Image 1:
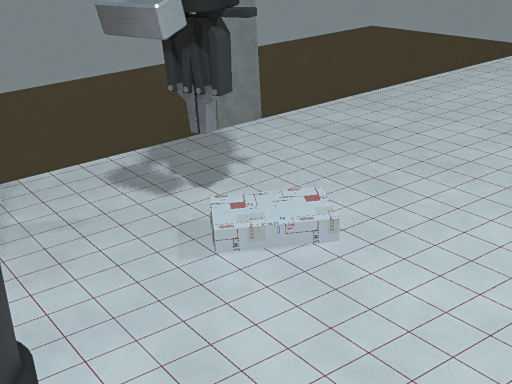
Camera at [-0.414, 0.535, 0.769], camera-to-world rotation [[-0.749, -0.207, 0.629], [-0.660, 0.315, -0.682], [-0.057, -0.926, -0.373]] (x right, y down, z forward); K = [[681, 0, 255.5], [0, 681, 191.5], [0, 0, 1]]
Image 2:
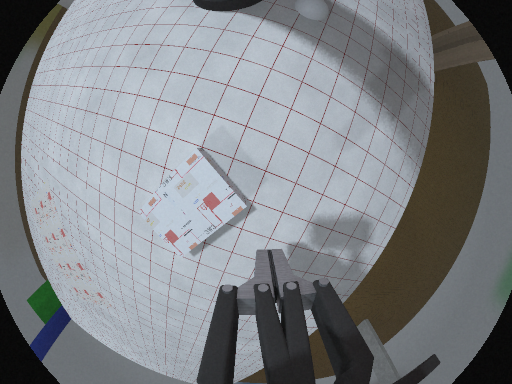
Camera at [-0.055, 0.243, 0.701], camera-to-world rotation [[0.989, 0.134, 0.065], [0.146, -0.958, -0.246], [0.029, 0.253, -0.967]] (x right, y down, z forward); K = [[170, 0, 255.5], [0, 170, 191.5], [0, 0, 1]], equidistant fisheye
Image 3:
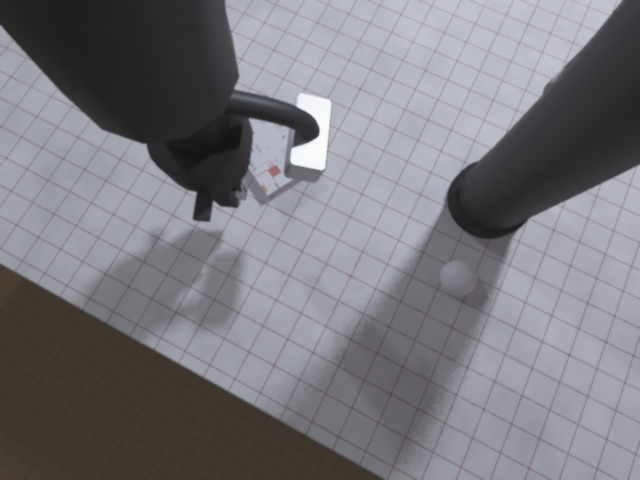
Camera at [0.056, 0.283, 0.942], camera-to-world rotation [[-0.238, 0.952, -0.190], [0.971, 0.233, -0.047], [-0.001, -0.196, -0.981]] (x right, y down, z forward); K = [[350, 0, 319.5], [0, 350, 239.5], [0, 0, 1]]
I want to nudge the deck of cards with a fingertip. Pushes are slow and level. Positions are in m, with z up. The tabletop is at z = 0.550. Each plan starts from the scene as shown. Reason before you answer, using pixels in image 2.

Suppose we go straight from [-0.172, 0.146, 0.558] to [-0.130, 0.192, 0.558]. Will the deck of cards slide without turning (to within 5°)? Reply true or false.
Center of mass: [188, 206]
Path: [135, 229] to [165, 194]
Looking along the push, its line passes 0.024 m left of the center of mass.
Pushing on the left turns it clockwise.
Answer: false

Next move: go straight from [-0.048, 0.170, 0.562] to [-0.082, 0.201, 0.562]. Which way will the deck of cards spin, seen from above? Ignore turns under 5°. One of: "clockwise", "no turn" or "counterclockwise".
Center of mass: [188, 206]
Path: [247, 231] to [213, 193]
Looking along the push, its line passes 0.028 m right of the center of mass.
Pushing on the right turns it counterclockwise.
Answer: counterclockwise

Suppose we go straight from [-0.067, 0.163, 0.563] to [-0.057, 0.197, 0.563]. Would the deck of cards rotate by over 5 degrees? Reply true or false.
Center of mass: [188, 206]
Path: [226, 235] to [240, 202]
Looking along the push, its line passes 0.042 m right of the center of mass.
Pushing on the right turns it counterclockwise.
Answer: true

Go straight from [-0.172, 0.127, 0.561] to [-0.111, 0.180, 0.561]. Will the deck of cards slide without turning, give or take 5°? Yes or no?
Center of mass: [188, 206]
Path: [136, 244] to [181, 211]
Looking along the push, its line passes 0.001 m left of the center of mass.
That leaves almost no lever to turn it.
Answer: Yes

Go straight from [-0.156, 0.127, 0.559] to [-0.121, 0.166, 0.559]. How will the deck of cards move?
Center of mass: [188, 206]
Path: [148, 246] to [173, 221]
Looking along the push, its line passes 0.001 m right of the center of mass.
That leaves almost no lever to turn it.
Answer: It slides along with almost no turn.
